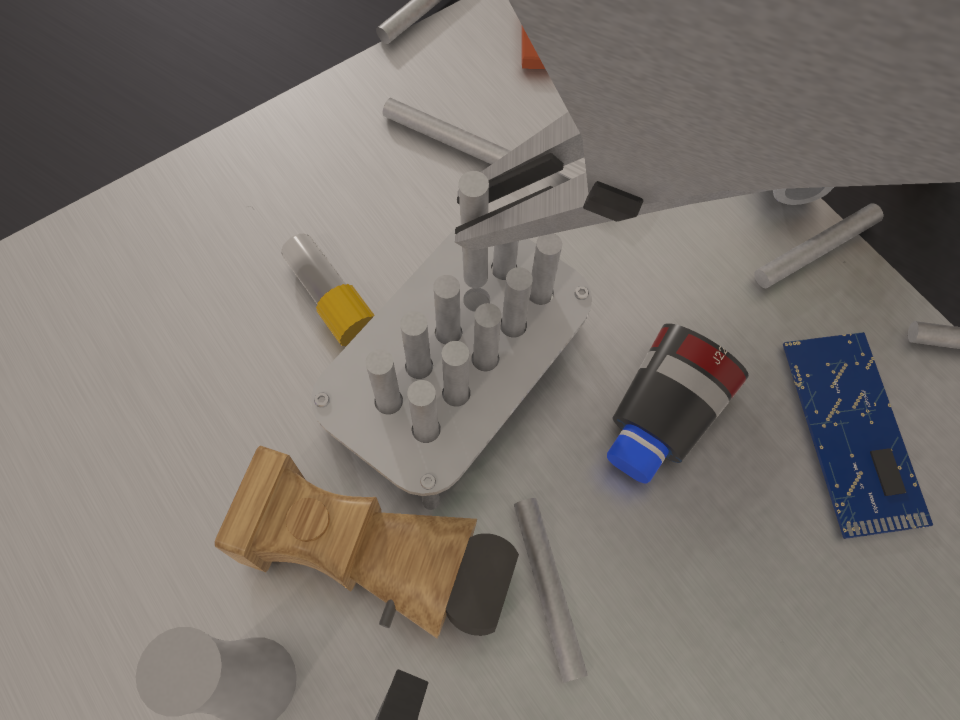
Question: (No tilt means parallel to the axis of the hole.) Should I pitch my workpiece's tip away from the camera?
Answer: No.

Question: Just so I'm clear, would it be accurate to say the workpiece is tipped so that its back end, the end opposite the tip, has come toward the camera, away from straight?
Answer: Yes

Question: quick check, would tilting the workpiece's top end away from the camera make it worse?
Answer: no

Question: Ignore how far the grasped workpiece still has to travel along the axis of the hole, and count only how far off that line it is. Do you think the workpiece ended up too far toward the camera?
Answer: No

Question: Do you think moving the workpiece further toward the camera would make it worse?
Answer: No
